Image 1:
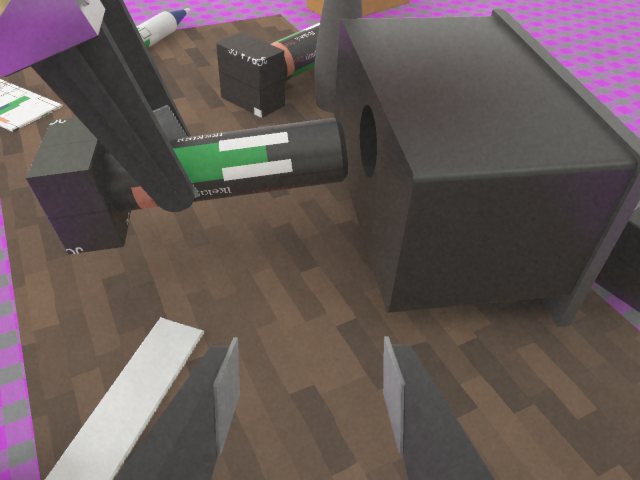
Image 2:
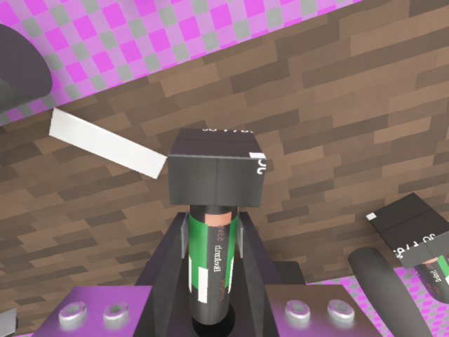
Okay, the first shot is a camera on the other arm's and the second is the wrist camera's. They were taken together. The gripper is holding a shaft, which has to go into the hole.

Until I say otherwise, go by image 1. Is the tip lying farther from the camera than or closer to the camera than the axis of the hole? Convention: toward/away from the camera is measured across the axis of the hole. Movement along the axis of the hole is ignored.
Closer

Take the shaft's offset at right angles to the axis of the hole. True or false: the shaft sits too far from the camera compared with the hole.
False

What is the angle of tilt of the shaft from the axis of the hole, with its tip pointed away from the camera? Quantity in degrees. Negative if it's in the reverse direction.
-5

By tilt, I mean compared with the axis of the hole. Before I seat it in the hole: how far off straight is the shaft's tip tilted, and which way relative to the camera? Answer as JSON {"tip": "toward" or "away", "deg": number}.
{"tip": "toward", "deg": 5}

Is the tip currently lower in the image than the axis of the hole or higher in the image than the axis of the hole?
Lower

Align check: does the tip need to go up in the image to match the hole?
Yes

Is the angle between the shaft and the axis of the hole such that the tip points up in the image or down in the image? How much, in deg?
5° up

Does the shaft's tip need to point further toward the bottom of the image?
Yes
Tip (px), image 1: [343, 149]
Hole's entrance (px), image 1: [367, 141]
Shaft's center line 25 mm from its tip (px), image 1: [276, 158]
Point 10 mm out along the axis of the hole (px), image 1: [341, 143]
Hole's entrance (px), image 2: [213, 316]
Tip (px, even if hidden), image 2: [208, 306]
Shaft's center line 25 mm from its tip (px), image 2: [210, 277]
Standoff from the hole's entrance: 9.6 mm
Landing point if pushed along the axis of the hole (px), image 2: [208, 315]
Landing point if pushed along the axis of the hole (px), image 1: [369, 147]

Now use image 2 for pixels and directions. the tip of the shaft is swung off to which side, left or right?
left

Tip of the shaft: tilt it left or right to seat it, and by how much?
Right by 2°
